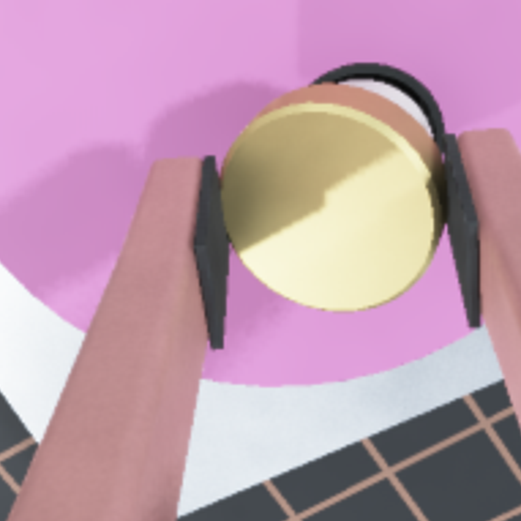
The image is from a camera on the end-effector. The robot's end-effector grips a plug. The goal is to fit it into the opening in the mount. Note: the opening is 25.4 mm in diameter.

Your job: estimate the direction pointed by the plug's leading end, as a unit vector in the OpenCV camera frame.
[0.30, -0.38, 0.88]
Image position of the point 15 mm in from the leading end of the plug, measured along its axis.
(345, 179)
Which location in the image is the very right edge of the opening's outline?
(436, 130)
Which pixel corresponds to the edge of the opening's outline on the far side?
(375, 205)
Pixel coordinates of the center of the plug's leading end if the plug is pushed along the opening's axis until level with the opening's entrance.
(364, 133)
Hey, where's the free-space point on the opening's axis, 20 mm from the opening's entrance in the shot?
(372, 186)
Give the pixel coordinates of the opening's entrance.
(365, 141)
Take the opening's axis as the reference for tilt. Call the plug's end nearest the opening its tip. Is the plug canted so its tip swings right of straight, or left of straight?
Right
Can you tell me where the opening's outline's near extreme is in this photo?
(354, 74)
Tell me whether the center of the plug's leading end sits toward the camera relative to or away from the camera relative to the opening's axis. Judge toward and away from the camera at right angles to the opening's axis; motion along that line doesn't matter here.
Toward
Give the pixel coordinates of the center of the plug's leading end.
(366, 143)
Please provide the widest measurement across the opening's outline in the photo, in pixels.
143
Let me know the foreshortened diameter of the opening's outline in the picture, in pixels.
132
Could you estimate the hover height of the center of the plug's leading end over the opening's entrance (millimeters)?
5
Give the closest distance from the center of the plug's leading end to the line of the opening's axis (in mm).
2
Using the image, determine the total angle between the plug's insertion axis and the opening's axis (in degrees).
16
